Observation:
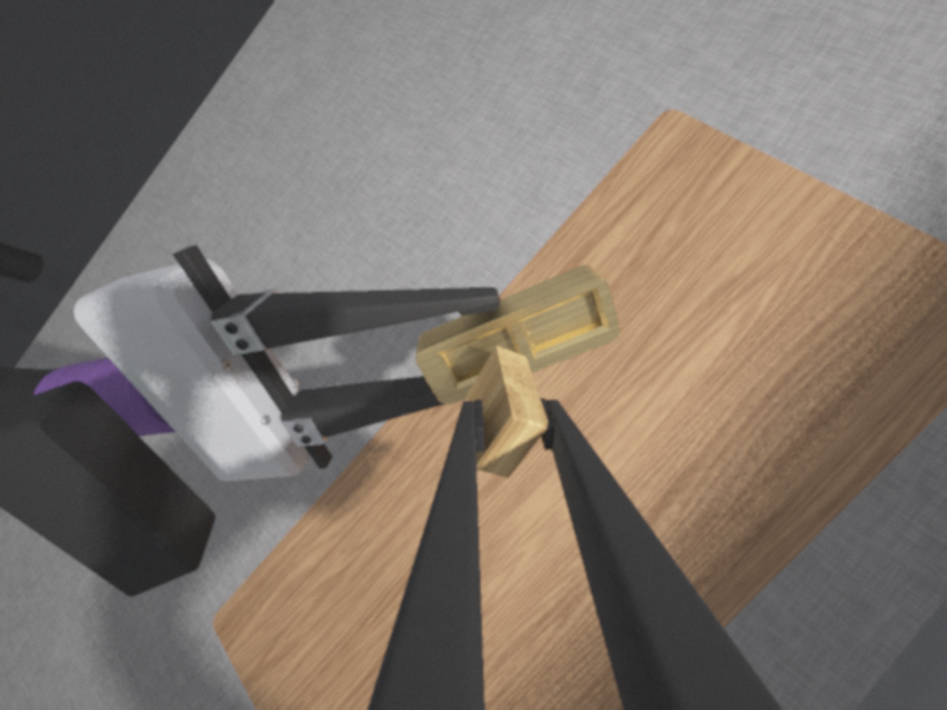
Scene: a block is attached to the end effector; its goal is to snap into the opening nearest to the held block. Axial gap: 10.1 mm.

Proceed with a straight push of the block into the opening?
No. Swing the block's back end 4° towards the camera, pivoting on its leading end. Twist it 40° clockwise, as seen from its back end. Move the block 4.3 mm left and 2.1 mm towards the camera. Then slide it straight in.

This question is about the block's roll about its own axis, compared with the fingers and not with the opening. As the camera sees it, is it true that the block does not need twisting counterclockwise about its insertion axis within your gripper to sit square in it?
No

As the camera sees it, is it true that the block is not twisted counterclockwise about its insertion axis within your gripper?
Yes

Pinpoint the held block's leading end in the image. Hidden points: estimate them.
[495, 375]

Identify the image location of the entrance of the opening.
[481, 358]

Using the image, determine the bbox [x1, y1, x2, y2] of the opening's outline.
[441, 329, 520, 385]

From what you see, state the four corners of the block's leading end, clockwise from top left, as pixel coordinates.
[497, 347], [522, 356], [493, 400], [469, 392]

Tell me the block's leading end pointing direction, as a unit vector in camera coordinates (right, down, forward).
[-0.08, -0.55, 0.83]

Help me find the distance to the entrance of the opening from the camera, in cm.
15.6 cm

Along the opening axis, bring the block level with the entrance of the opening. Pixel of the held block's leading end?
[492, 361]

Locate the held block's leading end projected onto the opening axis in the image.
[483, 372]

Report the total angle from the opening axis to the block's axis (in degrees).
4
